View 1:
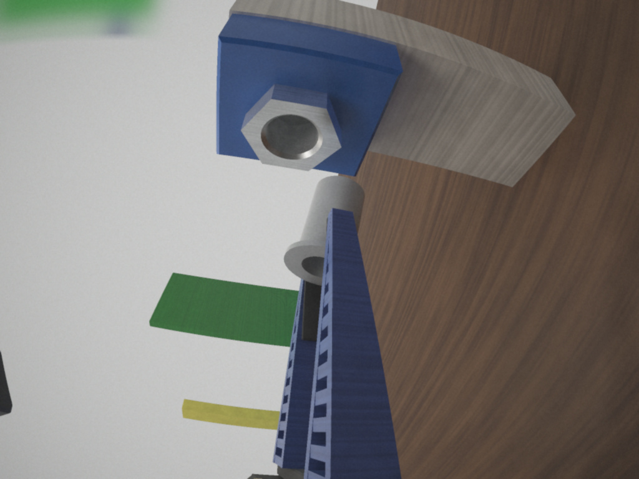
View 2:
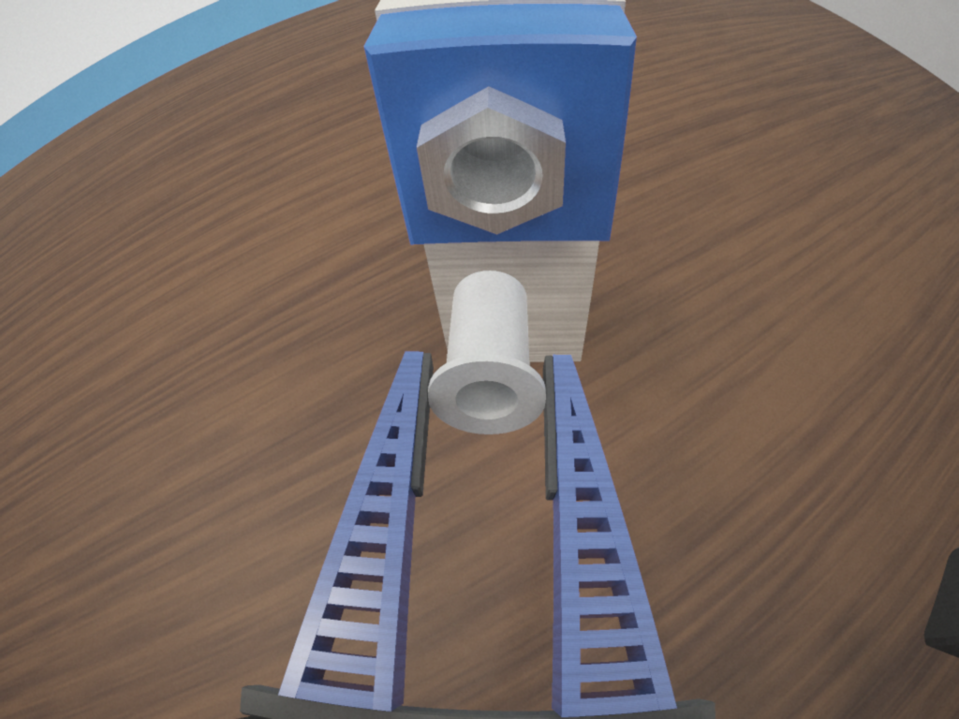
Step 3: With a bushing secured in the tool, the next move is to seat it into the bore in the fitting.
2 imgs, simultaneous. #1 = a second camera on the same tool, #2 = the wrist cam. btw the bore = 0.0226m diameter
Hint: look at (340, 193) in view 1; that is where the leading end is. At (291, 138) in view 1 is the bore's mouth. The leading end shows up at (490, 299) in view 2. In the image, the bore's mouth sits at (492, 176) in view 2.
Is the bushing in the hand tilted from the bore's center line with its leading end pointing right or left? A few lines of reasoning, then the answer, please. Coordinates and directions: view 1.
Leading end at (340, 193)
30 mm back along its center line: (323, 258)
If it were straight, that would be at (339, 262)
The difference has a component of 15.6 px left
At about 2.95 px/mm, that's 15.6 / 2.95 = 5.3 mm
Its rear end leans asin(5.3 / 30) = 10° that way, so its leading end points right
So: Right
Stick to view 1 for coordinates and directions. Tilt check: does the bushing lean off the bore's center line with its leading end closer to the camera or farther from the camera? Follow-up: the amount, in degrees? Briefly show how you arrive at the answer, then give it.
Leading end at (340, 193)
30 mm back along its center line: (323, 258)
If it were straight, that would be at (339, 262)
The difference has a component of 1.6 px closer to the camera
At about 1.4 px/mm, that's 1.6 / 1.4 = 1.1 mm
Its rear end leans asin(1.1 / 30) = 2° that way, so its leading end points farther from the camera
So: Farther, 2°
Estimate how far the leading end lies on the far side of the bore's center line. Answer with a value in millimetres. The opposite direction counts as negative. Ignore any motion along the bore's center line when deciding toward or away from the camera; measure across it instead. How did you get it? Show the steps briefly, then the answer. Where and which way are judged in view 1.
View 1: leading end at (340, 193), bore at (291, 138)
View 2: leading end at (490, 299), bore at (492, 176)
Let g be the gap along the axis, d the offset away from view 1's camera, and s the offset to the right in view 1
s ≈ 21.0 mm
In view 1 it looks 18.4 mm out along the axis: 0.68 g + 0.73 d - 0.08 s = 18.4
In view 2 it looks 0.1 mm across the axis (right is positive): -0.97 d + 0.23 s = 0.1
Solving: g = 24.3 mm, d = 4.9 mm
So: 4.9
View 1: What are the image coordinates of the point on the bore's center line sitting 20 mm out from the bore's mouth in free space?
(286, 173)
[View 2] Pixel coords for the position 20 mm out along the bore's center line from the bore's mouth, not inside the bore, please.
(491, 228)
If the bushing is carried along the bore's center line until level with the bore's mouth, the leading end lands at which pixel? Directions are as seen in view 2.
(491, 234)
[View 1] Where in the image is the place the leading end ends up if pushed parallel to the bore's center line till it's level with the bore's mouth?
(340, 149)
